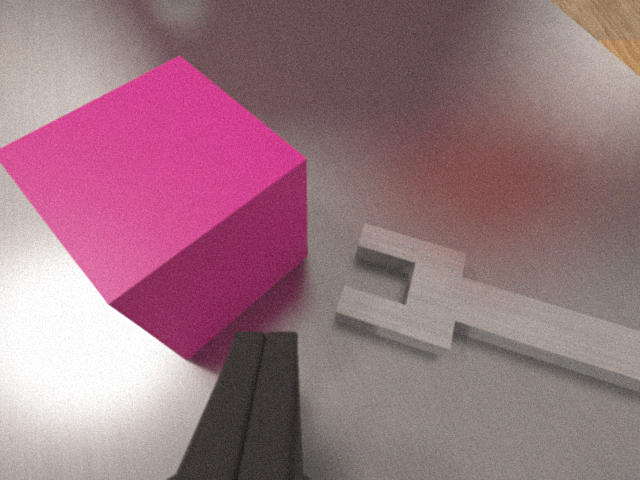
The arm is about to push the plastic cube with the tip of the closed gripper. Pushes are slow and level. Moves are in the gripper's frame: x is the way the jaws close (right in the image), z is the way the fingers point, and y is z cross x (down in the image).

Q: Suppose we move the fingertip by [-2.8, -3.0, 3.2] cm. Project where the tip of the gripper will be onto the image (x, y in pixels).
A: [180, 202]

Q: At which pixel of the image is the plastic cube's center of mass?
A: [183, 215]

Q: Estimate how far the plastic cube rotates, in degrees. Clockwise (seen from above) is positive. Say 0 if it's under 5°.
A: 0

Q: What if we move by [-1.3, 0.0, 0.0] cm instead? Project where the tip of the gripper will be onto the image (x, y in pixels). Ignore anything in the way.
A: [213, 359]

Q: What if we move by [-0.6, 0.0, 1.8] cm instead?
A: [252, 318]

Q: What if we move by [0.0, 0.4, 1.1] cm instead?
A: [272, 345]

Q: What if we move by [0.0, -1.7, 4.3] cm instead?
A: [280, 233]
